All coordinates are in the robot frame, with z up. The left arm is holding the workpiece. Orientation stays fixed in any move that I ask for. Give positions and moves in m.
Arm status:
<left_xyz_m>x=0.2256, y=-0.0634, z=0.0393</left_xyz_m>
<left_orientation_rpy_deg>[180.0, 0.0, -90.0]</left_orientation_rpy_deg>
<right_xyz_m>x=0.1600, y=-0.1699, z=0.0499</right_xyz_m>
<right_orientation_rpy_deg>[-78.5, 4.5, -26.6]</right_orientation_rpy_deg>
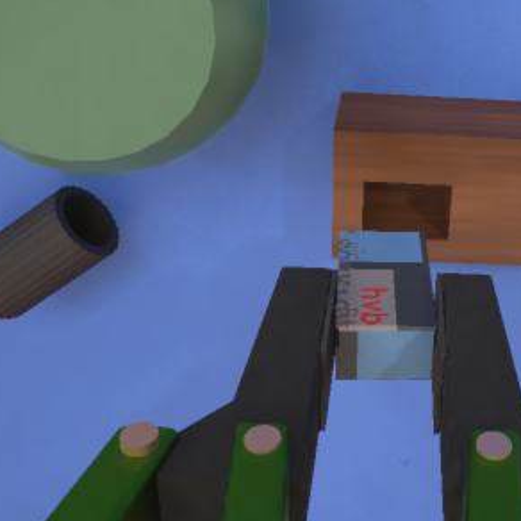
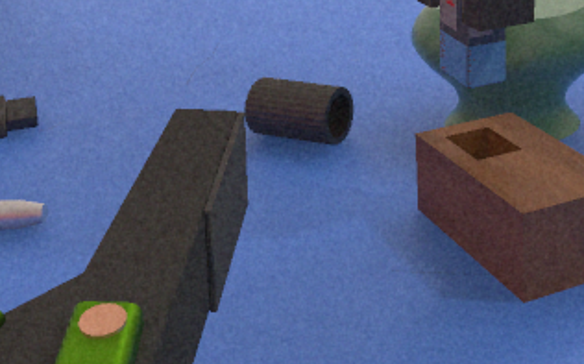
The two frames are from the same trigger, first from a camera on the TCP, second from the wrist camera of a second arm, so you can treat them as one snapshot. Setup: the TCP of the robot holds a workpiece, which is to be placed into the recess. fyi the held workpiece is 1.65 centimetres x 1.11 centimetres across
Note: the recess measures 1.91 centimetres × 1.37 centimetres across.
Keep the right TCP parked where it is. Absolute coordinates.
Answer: x=0.1600, y=-0.1699, z=0.0499
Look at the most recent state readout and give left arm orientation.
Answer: [180.0, 0.0, -90.0]
